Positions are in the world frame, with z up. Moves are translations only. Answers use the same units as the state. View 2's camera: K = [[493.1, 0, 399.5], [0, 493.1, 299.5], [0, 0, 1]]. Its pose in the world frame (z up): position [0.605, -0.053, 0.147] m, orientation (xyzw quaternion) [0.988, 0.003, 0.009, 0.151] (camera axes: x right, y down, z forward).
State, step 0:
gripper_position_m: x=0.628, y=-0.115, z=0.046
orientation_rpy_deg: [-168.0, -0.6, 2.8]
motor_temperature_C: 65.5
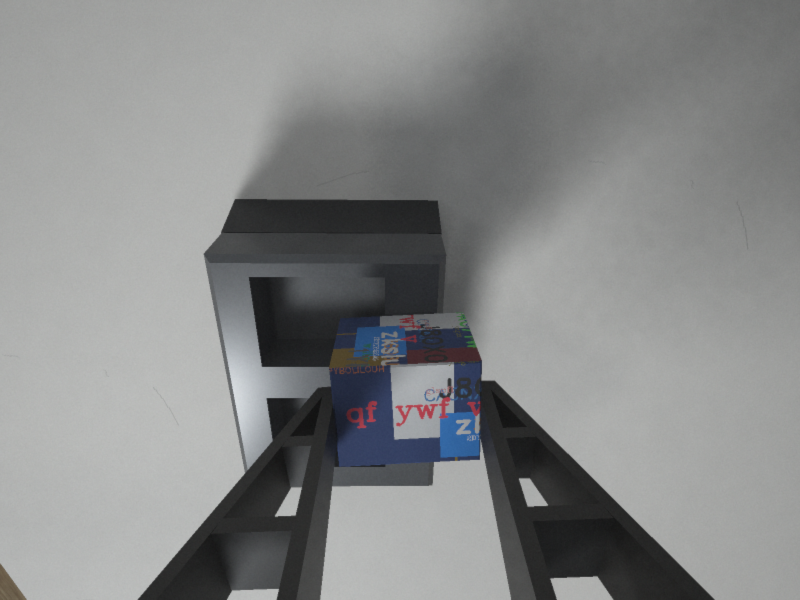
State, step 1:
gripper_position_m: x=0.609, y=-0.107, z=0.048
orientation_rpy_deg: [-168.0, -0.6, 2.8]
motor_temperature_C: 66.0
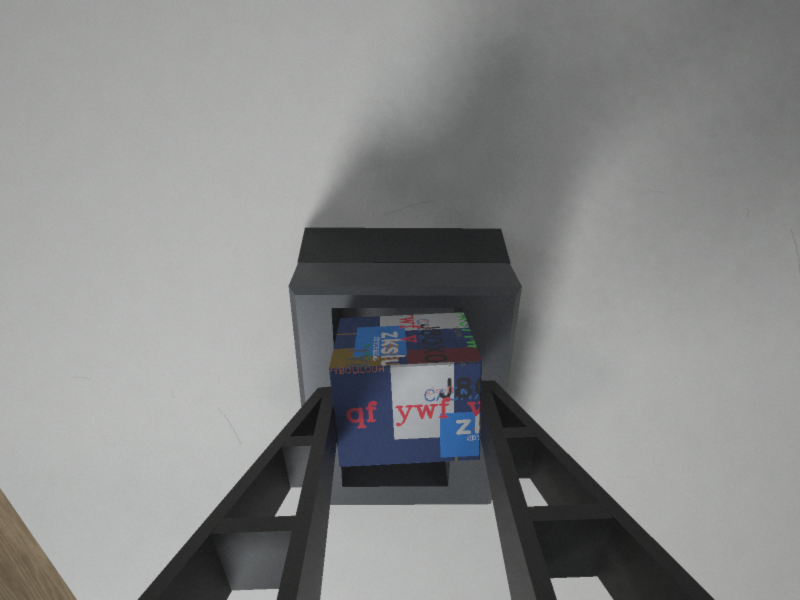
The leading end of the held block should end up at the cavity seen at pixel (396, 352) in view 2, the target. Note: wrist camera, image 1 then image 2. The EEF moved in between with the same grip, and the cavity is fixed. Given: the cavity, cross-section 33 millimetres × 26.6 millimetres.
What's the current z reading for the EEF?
0.048
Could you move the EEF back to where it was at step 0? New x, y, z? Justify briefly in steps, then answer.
Now at x=0.609, y=-0.107, z=0.048
Move by x=0.019, y=-0.008, z=-0.002
x: 0.609 + 0.019 = 0.628
y: -0.107 - 0.008 = -0.115
z: 0.048 - 0.002 = 0.046
Answer: x=0.628, y=-0.115, z=0.046
